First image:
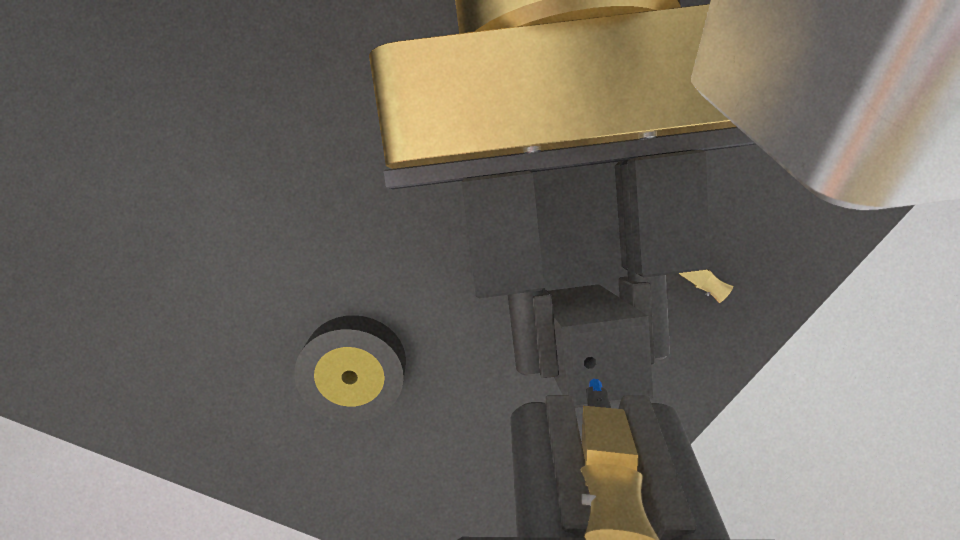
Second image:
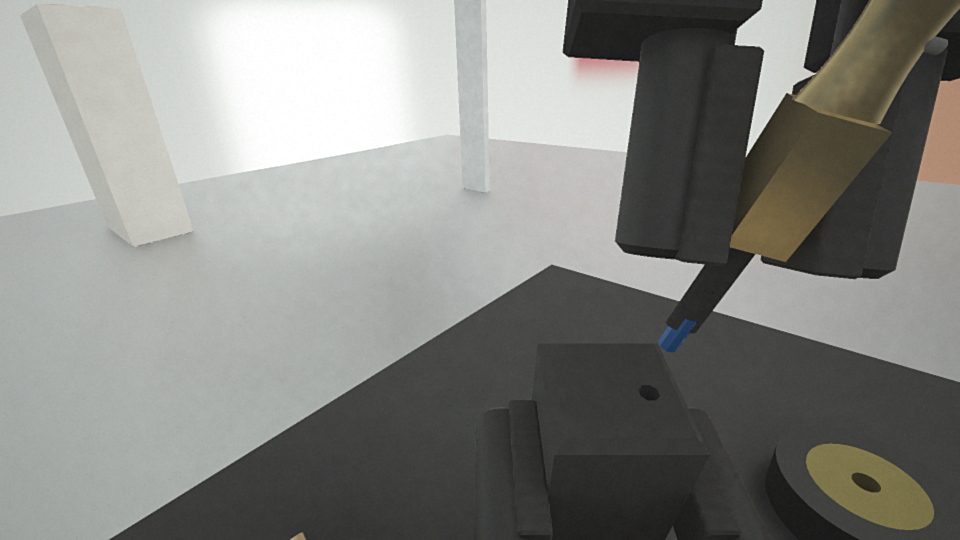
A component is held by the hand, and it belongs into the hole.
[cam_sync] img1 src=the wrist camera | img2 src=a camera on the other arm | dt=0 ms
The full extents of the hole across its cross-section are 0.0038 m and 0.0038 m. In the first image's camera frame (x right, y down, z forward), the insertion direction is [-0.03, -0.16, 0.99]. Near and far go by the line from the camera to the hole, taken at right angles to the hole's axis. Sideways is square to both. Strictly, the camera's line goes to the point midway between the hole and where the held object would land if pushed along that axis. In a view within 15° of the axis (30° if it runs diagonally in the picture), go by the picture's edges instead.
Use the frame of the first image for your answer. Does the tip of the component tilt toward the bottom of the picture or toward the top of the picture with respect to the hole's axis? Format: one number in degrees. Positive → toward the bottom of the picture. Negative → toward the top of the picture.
2
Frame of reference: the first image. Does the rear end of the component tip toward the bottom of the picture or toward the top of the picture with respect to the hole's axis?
up
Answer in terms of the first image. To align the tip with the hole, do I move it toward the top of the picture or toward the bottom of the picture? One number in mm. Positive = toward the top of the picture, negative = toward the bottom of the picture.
2
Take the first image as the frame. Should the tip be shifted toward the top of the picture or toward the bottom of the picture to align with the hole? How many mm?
up, 2 mm
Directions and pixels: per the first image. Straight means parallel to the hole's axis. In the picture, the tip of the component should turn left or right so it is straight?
left
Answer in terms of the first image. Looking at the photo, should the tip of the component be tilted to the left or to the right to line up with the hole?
To the left.
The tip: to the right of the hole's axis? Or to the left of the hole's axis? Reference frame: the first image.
left
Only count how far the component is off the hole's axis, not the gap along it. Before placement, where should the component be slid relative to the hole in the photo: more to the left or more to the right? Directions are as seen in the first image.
It should be slid more to the right.
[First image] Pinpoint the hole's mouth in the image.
(590, 362)
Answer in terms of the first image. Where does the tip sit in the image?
(595, 384)
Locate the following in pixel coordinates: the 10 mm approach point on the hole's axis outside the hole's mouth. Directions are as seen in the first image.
(599, 375)
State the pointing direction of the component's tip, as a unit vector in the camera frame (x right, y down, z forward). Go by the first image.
[0.19, -0.13, 0.97]
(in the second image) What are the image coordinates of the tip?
(667, 345)
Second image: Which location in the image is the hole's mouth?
(648, 392)
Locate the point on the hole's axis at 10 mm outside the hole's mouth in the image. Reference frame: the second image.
(661, 356)
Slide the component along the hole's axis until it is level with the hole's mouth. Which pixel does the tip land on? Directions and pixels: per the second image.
(654, 384)
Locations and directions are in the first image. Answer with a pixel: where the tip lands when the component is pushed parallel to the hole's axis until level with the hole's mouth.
(585, 369)
